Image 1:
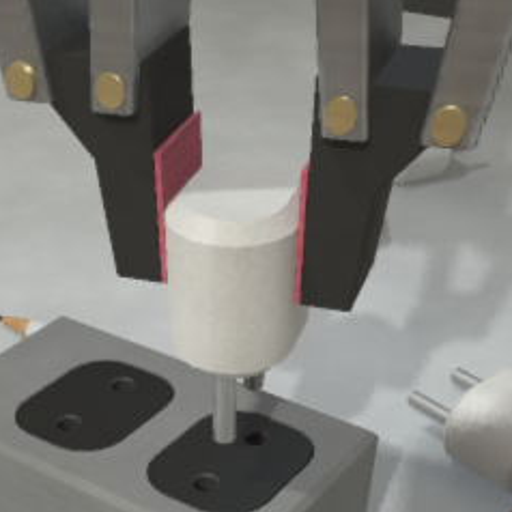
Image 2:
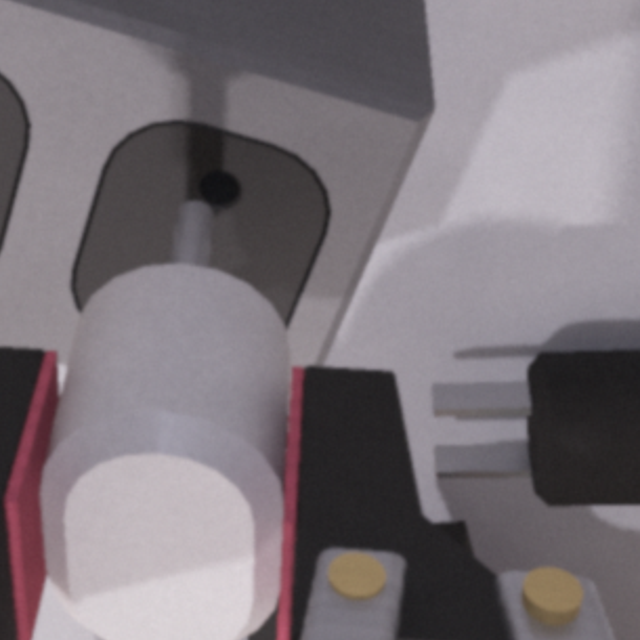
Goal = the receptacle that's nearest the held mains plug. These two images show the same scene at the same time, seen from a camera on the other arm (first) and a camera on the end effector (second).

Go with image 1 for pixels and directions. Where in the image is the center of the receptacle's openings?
x=231, y=459
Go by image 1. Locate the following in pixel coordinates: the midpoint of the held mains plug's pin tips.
x=239, y=411
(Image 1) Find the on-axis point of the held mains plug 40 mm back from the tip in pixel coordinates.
x=243, y=205
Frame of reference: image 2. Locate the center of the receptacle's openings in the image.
x=197, y=251
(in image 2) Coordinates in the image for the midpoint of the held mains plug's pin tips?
x=195, y=281
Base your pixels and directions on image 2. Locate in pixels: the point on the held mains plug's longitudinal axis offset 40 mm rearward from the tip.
x=162, y=534
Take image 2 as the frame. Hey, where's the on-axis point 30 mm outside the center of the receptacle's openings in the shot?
x=172, y=408
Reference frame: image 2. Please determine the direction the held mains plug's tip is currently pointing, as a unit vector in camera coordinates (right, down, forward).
[0.10, -0.55, 0.83]
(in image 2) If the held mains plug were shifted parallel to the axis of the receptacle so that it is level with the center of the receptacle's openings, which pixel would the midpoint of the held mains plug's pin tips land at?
x=203, y=234
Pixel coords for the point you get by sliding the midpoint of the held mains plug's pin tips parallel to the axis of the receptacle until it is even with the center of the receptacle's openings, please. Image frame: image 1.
x=238, y=453
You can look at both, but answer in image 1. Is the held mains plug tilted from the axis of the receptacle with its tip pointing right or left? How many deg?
0°
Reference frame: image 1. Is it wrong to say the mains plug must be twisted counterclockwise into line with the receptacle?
Yes
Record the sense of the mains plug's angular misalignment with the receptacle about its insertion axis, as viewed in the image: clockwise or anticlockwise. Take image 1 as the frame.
anticlockwise
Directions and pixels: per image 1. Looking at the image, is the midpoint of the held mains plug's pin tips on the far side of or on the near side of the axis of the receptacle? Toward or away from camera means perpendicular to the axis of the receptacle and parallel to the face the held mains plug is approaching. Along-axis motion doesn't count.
Far side
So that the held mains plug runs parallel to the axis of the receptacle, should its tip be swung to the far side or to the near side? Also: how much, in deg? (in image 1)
Near side, 2°
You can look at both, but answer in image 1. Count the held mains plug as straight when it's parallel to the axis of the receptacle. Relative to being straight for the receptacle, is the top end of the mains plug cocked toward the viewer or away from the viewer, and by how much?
Toward the viewer, 2°
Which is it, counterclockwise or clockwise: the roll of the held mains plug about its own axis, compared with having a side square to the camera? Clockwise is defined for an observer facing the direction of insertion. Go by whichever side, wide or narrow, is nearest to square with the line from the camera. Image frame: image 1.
Clockwise
